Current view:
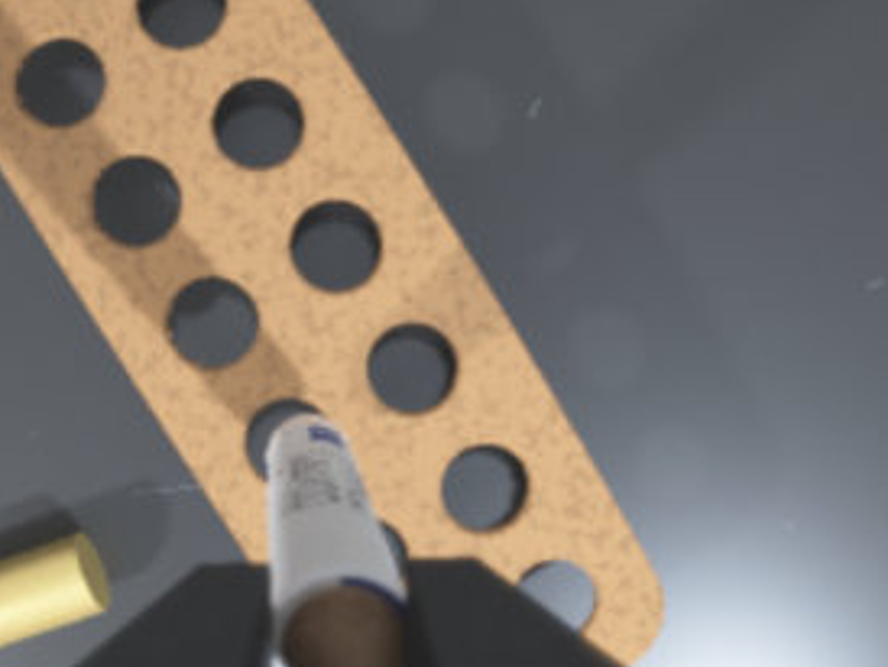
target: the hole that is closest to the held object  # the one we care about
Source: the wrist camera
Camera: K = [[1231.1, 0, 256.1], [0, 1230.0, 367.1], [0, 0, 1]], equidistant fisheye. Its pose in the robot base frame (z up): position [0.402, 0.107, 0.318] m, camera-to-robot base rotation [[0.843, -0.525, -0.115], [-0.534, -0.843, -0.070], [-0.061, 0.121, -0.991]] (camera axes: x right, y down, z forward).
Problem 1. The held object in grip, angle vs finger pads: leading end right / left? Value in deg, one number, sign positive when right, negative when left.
-3
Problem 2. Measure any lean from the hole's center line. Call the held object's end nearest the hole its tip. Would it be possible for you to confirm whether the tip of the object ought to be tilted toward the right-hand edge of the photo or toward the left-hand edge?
It ought to be tilted toward the right-hand edge.
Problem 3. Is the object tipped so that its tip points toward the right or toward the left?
Its tip points toward the left.
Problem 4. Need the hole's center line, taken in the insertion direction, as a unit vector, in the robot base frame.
[0.00, 0.00, -1.00]
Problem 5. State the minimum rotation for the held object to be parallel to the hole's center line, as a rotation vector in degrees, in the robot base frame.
[-1, -3, 0]
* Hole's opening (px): [289, 443]
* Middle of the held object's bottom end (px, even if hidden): [308, 454]
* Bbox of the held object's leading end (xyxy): [273, 418, 344, 488]
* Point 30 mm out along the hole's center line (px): [283, 474]
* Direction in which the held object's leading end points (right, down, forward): [0.01, -0.12, 0.99]
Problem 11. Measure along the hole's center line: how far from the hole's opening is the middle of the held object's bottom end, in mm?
Unclear from nearly end-on: probably 5 to 31 mm. A look from the side would help.
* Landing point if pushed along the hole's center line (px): [310, 441]
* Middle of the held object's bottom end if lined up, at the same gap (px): [287, 456]
